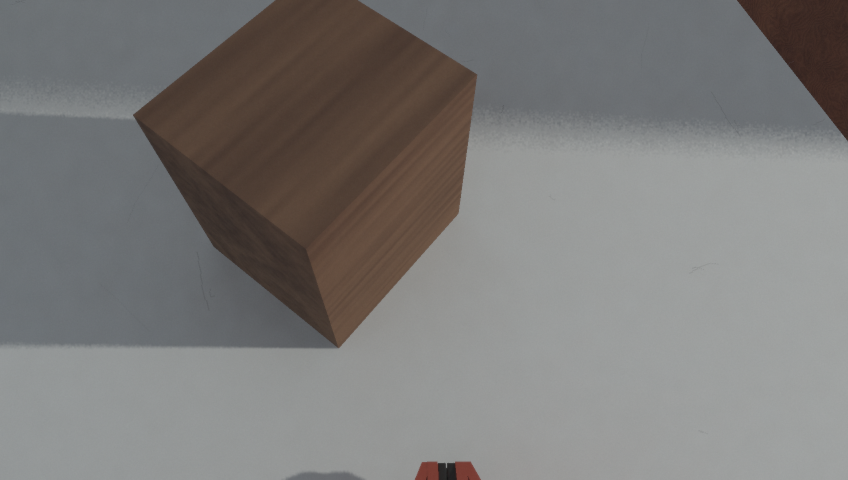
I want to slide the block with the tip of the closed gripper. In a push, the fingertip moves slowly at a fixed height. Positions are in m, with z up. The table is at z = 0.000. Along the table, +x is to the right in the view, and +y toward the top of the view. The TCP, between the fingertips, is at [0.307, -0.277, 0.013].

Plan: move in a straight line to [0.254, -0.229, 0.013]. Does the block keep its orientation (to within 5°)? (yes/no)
yes

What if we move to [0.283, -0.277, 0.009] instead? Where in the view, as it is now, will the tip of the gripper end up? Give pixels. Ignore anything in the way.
[343, 473]
